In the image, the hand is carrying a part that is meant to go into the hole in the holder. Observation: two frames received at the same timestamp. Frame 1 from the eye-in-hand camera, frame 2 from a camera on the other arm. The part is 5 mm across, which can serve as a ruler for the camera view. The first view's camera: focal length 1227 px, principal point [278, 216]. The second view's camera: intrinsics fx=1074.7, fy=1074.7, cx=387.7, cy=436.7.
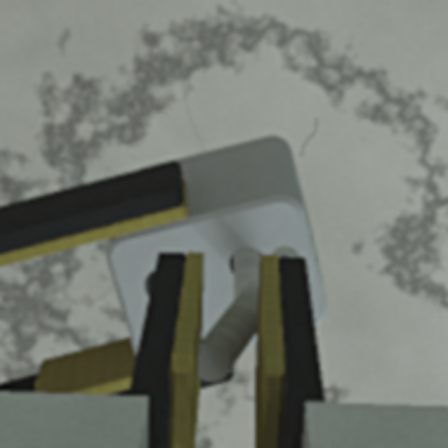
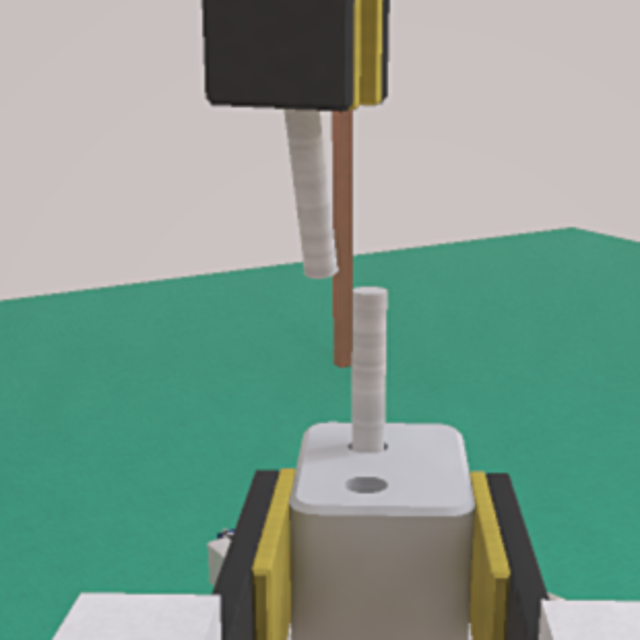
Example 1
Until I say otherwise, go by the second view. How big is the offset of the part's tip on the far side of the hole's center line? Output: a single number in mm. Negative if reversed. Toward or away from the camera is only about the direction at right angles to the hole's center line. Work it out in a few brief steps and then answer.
The second view: tip at [321, 271], hole at [366, 484]
The first view: tip at [285, 262], hole at [162, 285]
Let g be the gap along the axis, d the offset away from the second view's camera, and s the offset to the right in the second view
s ≈ -6.7 mm
In the second view it looks 32.4 mm out along the axis: 0.92 g + 0.39 d + 0.01 s = 32.4
In the first view it looks 17.8 mm across the axis (right is positive): 0.9 d + 0.44 s = 17.8
Solving: g = 25.5 mm, d = 23.1 mm
Answer: +23.1
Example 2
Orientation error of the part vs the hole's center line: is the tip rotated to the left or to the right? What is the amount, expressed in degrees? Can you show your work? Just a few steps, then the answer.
Tip at [321, 271]
20 mm back along its center line: [305, 143]
If it were straight, that would be at [320, 135]
The difference has a component of 13.6 px to the left
At about 6.96 px/mm, that's 13.6 / 6.96 = 2.0 mm
Its rear end leans asin(2.0 / 20) = 6° that way, so its tip points to the right
Answer: 6° right
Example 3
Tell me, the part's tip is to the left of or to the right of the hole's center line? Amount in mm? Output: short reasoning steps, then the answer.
Tip at [321, 271], hole at [366, 484]
Gap along the axis ≈ 25.6 mm
Pushed straight in, it lands at [321, 429]
Its miss has a component of 44.3 px to the left
Scale that way ≈ 6.64 px/mm
Offset = 44.3 / 6.64 = 6.7 mm
Answer: 6.7 mm left
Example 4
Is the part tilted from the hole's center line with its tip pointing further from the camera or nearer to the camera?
further
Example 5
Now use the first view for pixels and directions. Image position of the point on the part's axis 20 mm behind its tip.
[253, 305]
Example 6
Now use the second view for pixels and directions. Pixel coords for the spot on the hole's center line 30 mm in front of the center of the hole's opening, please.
[368, 273]
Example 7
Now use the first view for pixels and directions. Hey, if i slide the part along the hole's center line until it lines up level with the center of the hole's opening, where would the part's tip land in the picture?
[279, 213]
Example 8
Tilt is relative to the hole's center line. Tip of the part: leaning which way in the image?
Right
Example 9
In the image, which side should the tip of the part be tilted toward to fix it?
Left
